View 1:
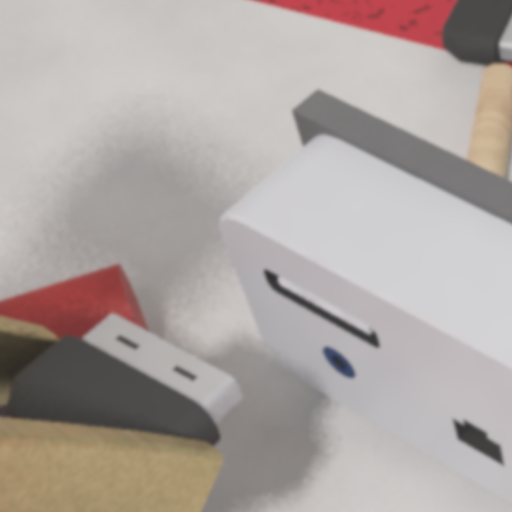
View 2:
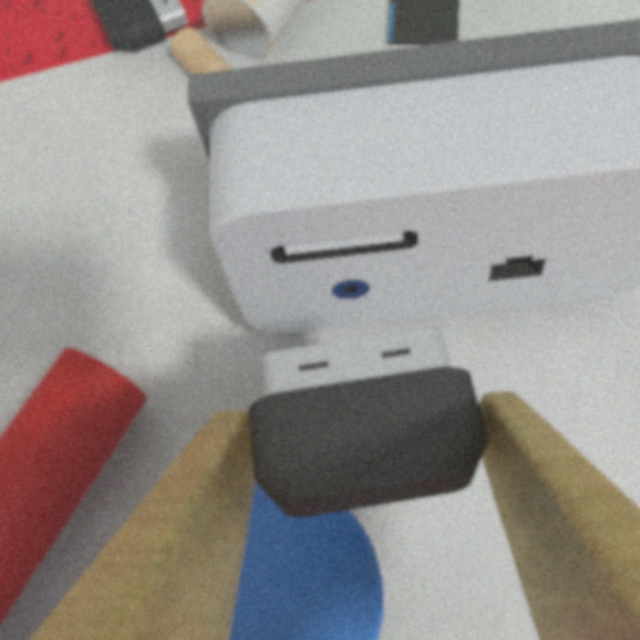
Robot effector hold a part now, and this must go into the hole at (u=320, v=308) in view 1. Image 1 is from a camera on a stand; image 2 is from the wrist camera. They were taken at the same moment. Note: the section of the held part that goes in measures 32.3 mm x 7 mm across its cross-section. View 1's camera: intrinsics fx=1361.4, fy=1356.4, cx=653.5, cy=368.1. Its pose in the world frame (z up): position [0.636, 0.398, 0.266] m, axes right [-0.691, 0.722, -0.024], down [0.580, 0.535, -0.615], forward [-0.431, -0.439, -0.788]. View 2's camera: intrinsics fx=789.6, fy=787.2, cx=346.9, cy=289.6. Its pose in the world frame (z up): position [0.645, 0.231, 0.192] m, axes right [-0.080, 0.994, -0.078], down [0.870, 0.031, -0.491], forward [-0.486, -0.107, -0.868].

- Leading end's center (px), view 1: (176, 355)
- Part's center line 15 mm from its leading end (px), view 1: (118, 407)
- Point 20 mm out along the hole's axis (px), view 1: (254, 370)
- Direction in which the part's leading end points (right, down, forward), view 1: [0.51, -0.65, 0.57]
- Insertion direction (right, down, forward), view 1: [0.56, -0.66, 0.50]
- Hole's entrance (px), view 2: (344, 247)
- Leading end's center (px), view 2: (352, 348)
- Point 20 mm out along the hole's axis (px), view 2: (352, 327)
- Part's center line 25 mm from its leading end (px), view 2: (375, 483)
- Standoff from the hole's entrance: 3.41 cm
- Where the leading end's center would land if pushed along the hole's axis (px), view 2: (336, 194)
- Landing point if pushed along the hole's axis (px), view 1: (299, 245)
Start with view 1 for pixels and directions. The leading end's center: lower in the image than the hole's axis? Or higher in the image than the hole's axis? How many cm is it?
Higher, 1.23 cm
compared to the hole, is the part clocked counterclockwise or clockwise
clockwise
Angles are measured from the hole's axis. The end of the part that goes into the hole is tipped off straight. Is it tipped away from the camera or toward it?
away
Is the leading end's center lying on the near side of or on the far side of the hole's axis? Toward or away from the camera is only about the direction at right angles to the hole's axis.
Near side
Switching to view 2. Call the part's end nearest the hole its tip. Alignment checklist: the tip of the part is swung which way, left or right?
left
